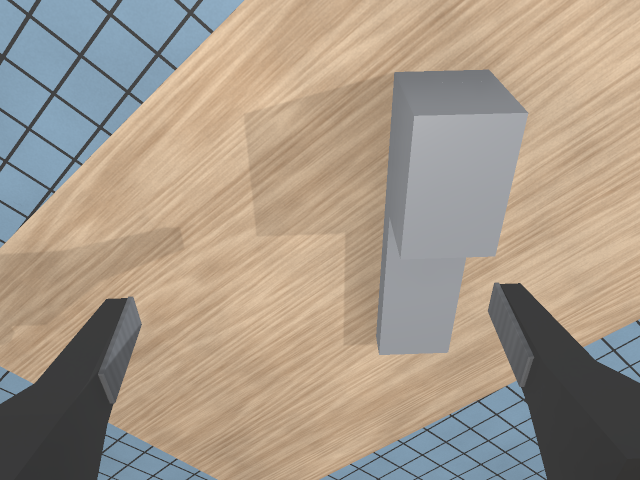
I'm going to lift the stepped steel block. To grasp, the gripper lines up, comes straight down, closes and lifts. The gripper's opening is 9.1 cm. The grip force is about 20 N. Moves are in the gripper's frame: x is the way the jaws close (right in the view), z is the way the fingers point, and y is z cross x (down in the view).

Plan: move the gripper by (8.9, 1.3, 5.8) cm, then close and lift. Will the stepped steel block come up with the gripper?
No

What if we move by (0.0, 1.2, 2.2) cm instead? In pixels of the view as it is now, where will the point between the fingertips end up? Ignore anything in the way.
(314, 282)

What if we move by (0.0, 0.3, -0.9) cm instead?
(316, 337)
